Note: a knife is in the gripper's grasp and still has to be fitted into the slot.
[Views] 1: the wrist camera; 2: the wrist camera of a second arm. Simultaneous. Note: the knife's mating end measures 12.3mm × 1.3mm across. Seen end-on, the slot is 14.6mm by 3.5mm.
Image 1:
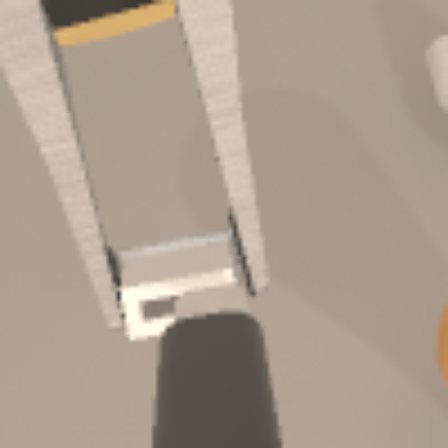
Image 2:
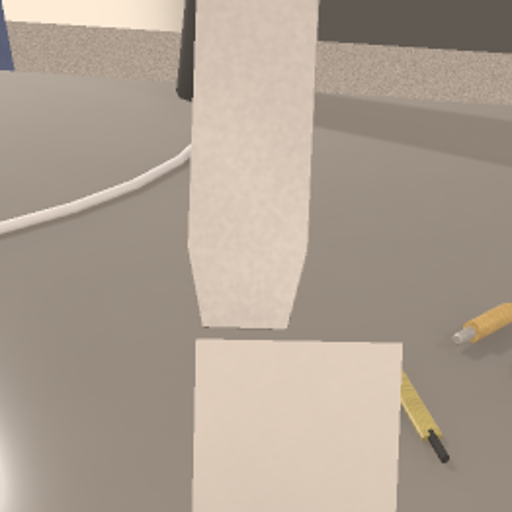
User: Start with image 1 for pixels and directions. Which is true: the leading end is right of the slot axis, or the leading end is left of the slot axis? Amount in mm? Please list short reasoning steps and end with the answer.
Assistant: Leading end at (210, 288), slot at (180, 304)
Gap along the axis ≈ 1.6 mm
Pushed straight in, it lands at (209, 286)
Its miss has a component of 29.2 px right
Scale that way ≈ 5.51 px/mm
Offset = 29.2 / 5.51 = 5.3 mm
Answer: 5.3 mm right

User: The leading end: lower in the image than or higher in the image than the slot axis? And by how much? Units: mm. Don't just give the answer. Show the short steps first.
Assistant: Leading end at (210, 288), slot at (180, 304)
Gap along the axis ≈ 1.6 mm
Pushed straight in, it lands at (209, 286)
Its miss has a component of 18.2 px up in the image
Scale that way ≈ 5.37 px/mm
Offset = 18.2 / 5.37 = 3.4 mm
Answer: 3.4 mm higher

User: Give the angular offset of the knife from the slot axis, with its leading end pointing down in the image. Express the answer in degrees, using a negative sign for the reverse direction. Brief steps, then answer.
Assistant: Leading end at (210, 288)
50 mm back along its center line: (214, 366)
If it were straight, that would be at (218, 363)
The difference has a component of 2.6 px down in the image
At about 6.47 px/mm, that's 2.6 / 6.47 = 0.4 mm
Its back end leans asin(0.4 / 50) = 0° that way
Answer: 0

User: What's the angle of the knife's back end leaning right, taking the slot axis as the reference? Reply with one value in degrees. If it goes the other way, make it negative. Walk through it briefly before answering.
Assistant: Leading end at (210, 288)
50 mm back along its center line: (214, 366)
If it were straight, that would be at (218, 363)
The difference has a component of 4.0 px left
At about 6.72 px/mm, that's 4.0 / 6.72 = 0.6 mm
Its back end leans asin(0.6 / 50) = 1° that way, so its leading end points right
Answer: -1

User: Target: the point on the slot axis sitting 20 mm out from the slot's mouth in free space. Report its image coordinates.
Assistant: (181, 332)

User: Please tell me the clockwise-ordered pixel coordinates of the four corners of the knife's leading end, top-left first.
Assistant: (185, 290), (233, 282), (234, 286), (186, 294)

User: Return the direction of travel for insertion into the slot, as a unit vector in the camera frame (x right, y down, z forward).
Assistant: [0.01, -0.27, 0.96]

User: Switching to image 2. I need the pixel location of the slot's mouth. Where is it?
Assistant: (302, 348)

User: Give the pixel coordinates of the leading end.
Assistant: (244, 328)

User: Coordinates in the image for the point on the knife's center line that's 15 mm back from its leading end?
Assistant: (250, 180)

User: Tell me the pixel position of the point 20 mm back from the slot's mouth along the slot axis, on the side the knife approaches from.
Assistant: (308, 154)

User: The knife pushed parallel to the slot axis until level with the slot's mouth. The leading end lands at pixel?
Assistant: (244, 343)
